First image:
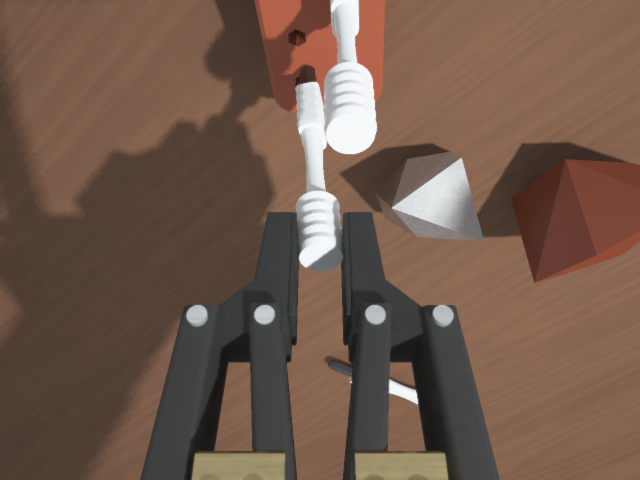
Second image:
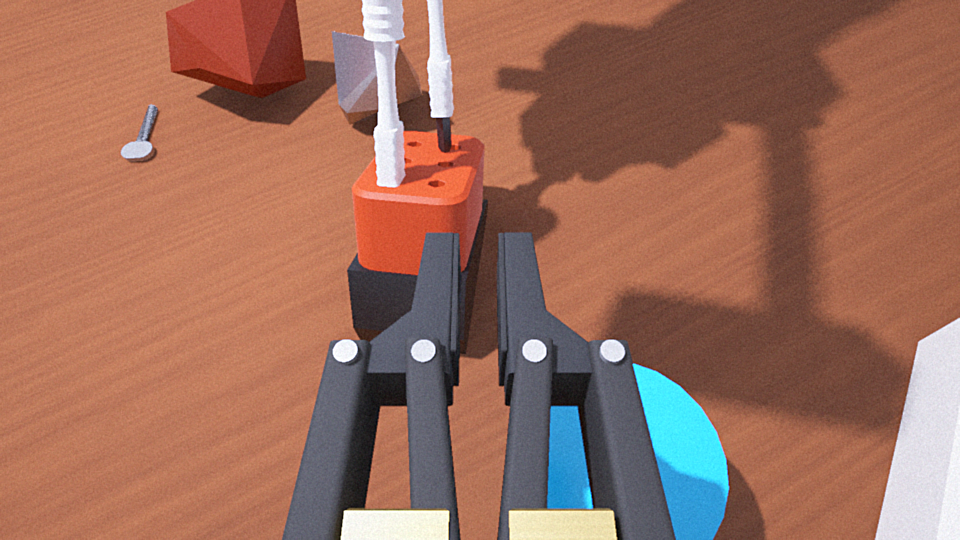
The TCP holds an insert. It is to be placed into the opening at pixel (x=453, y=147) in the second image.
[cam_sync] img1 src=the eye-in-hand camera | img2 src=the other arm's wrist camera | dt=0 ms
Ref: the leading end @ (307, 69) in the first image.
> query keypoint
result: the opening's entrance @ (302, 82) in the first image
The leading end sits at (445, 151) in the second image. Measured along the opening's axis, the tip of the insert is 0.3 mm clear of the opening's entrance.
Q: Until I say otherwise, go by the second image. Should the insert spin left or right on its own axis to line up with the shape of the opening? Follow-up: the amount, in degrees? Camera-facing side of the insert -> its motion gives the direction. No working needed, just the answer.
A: Left, 6°
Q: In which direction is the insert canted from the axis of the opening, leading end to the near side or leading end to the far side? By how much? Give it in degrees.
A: Far side, 2°
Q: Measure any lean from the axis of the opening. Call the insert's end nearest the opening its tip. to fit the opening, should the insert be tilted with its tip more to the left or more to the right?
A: left
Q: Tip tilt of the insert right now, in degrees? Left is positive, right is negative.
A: -4°
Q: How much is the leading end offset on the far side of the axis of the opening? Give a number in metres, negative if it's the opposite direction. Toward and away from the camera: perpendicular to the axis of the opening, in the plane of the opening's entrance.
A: -0.0055
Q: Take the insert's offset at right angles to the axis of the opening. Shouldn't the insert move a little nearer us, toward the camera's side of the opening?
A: No
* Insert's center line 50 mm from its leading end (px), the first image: (314, 168)
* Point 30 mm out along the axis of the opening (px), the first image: (301, 140)
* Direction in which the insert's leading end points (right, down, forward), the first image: [-0.06, -0.81, 0.59]
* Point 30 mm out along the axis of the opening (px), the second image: (454, 73)
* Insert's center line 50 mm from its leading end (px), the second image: (436, 20)
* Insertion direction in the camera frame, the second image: [-0.04, 0.84, 0.54]
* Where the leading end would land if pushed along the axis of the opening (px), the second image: (445, 151)
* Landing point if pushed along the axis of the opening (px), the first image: (307, 68)
